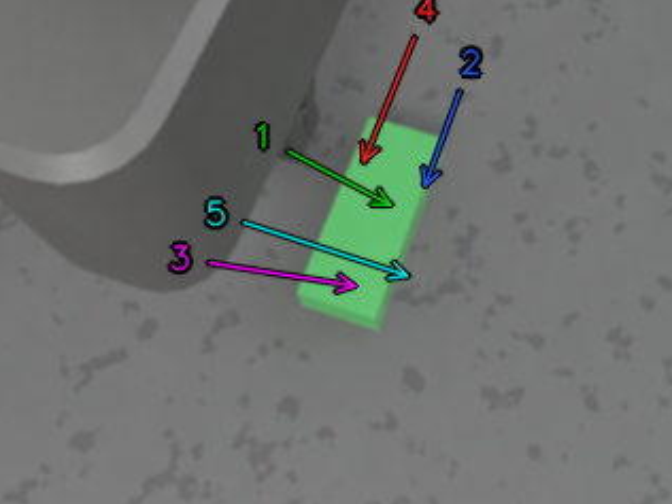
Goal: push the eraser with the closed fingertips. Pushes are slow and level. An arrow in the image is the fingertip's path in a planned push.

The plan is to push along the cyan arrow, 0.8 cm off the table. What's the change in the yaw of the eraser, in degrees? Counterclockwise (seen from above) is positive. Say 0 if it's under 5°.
51
